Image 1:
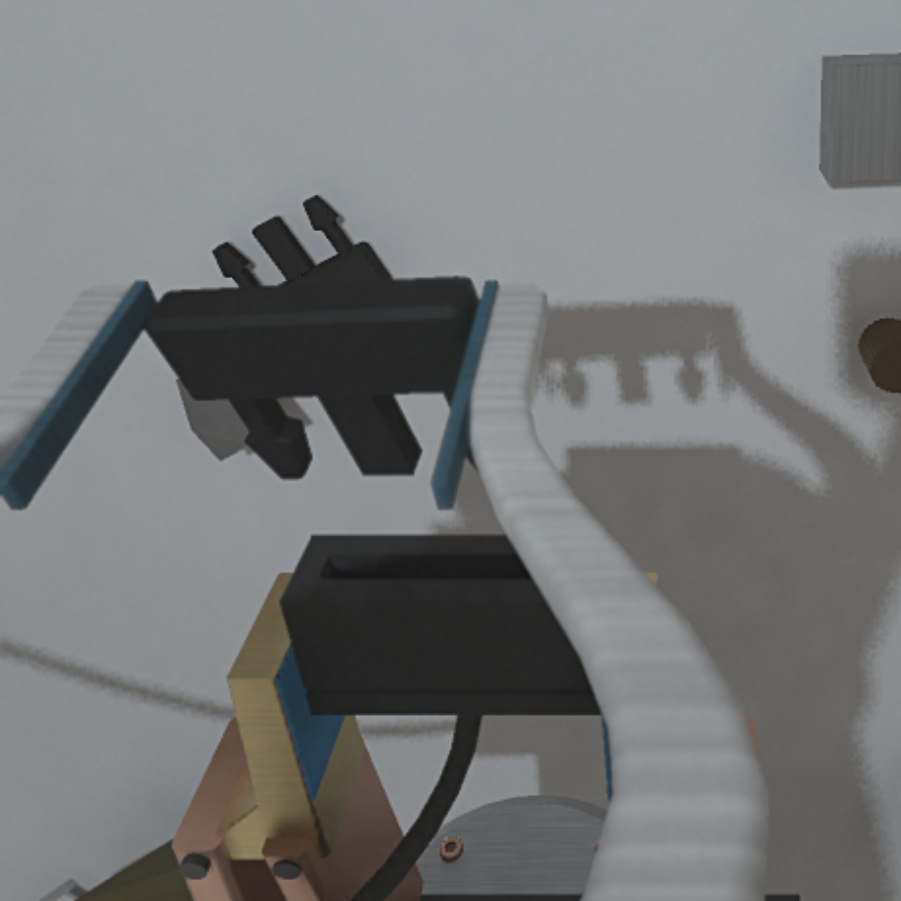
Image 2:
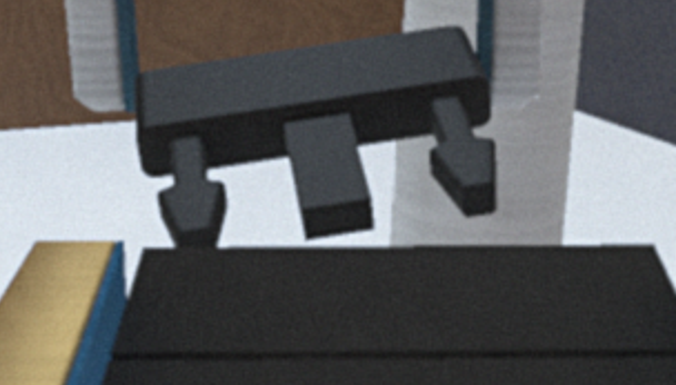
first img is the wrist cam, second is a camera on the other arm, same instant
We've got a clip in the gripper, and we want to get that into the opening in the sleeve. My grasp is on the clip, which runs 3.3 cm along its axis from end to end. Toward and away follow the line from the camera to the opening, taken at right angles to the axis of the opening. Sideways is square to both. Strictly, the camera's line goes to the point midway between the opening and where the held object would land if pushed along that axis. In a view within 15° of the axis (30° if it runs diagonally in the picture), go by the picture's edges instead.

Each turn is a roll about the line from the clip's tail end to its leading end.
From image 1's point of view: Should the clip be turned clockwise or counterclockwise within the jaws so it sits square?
Counterclockwise
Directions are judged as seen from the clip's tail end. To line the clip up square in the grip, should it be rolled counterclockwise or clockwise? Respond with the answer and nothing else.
Counterclockwise
